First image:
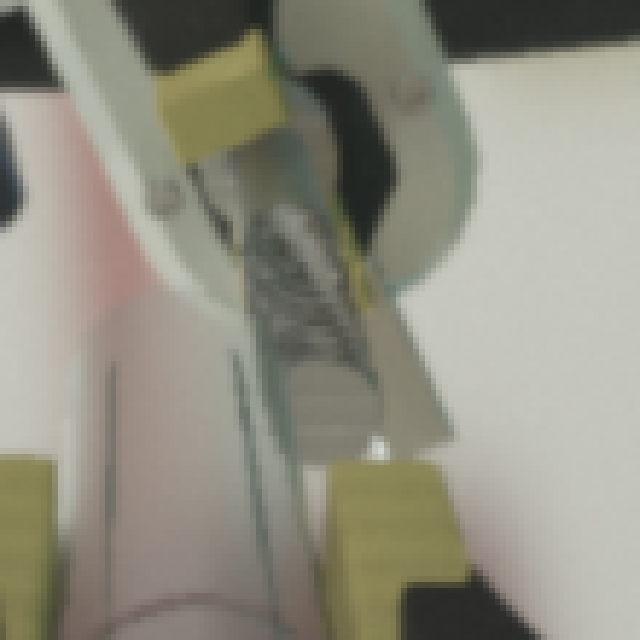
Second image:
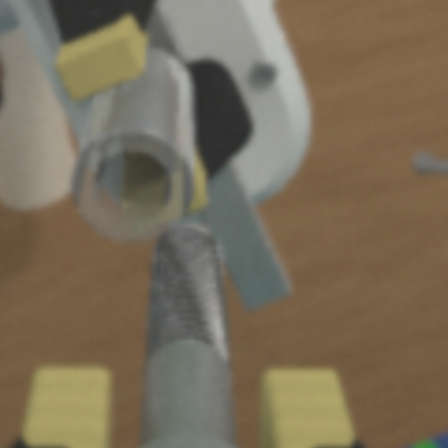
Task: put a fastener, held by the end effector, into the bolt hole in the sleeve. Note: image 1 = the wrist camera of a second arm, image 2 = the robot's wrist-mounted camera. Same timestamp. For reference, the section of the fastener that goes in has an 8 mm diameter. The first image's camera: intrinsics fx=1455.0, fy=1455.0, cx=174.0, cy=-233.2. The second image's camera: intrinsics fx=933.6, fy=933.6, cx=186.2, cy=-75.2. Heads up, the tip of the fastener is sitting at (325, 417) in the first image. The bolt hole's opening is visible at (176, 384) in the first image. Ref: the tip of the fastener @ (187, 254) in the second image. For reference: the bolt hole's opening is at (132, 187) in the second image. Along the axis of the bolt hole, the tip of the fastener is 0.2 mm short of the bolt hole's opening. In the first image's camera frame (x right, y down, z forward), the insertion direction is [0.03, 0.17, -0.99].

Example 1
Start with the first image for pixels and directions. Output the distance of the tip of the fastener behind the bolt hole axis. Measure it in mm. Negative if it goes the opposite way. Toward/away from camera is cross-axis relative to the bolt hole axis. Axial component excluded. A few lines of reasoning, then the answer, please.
The first image: tip at (325, 417), bolt hole at (176, 384)
The second image: tip at (187, 254), bolt hole at (132, 187)
Let g be the gap along the axis, d the offset away from the first image's camera, and s the offset to the right in the first image
s ≈ 9.1 mm
In the first image it looks -2.6 mm out along the axis: 0.54 g - 0.84 d + 0.07 s = -2.6
In the second image it looks 7.0 mm across the axis (right is positive): 0.93 d + 0.36 s = 7.0
Solving: g = 0.2 mm, d = 4.0 mm
Answer: 4.0
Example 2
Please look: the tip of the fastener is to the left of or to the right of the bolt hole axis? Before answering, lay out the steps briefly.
Tip at (325, 417), bolt hole at (176, 384)
Gap along the axis ≈ 0.2 mm
Pushed straight in, it lands at (326, 418)
Its miss has a component of 143.4 px to the right
Scale that way ≈ 15.69 px/mm
Offset = 143.4 / 15.69 = 9.1 mm
Answer: Right
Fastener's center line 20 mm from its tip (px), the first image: (290, 260)
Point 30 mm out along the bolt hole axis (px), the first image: (163, 175)
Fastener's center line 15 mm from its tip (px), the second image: (187, 333)
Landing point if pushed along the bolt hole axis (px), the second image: (187, 253)
